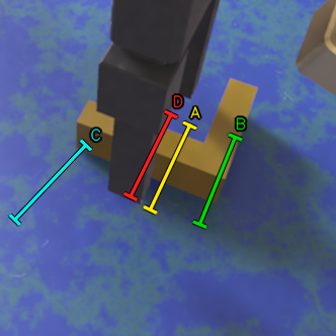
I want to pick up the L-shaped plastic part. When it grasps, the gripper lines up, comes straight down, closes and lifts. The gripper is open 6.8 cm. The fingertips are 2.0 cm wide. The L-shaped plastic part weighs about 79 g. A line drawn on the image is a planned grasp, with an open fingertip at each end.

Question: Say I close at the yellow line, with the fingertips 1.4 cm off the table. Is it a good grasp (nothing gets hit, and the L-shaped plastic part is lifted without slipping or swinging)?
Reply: Yes
